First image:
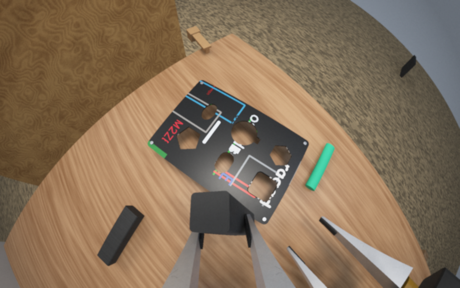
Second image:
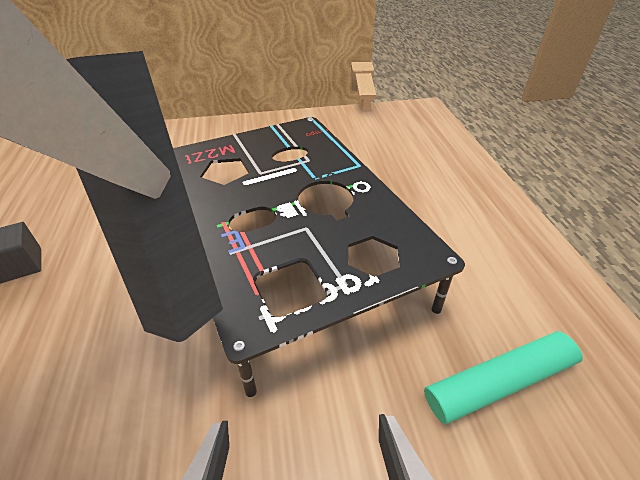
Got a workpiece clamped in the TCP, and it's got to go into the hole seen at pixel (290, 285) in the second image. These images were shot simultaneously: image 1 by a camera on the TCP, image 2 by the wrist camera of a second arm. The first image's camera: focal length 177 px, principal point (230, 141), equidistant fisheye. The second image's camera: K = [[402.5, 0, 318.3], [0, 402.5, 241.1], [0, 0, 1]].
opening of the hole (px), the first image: (263, 186)
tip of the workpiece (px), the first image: (243, 224)
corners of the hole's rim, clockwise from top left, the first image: (259, 170), (278, 182), (266, 203), (246, 190)
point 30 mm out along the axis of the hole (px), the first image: (270, 183)
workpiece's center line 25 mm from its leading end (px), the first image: (237, 222)
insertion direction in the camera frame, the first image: [-0.04, 0.33, 0.94]
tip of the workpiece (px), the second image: (184, 318)
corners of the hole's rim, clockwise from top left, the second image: (252, 275), (305, 257), (330, 296), (273, 318)
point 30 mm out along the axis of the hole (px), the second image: (286, 234)
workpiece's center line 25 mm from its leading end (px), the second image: (162, 260)
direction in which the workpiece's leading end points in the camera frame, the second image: [0.16, 0.90, 0.41]
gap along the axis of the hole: 6 mm
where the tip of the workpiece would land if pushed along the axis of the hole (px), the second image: (187, 328)
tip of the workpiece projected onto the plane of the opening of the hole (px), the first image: (242, 223)
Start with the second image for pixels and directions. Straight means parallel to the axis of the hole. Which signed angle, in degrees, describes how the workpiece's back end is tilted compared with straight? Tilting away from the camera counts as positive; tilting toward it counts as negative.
+21°
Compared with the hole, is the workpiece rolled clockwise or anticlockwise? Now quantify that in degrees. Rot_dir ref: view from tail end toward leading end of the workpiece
35 degrees anticlockwise
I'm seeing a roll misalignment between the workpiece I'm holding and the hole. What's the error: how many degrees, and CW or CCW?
35° CCW
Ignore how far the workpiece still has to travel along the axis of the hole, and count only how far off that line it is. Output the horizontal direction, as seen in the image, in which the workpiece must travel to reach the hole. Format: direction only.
right
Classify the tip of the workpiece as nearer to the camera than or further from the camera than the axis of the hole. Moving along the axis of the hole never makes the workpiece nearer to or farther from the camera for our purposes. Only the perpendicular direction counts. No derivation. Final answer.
nearer
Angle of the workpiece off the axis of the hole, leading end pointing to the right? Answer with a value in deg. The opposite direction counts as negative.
+3
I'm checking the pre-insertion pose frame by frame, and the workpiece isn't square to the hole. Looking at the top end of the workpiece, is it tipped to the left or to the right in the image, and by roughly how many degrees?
To the left, about 3°
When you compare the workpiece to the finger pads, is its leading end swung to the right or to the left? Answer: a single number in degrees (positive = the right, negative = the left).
+17
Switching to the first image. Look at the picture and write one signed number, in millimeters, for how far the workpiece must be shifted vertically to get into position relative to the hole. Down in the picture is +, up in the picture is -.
-39 mm
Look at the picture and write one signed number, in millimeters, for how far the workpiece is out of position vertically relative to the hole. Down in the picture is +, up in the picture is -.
+39 mm
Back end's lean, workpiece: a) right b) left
b
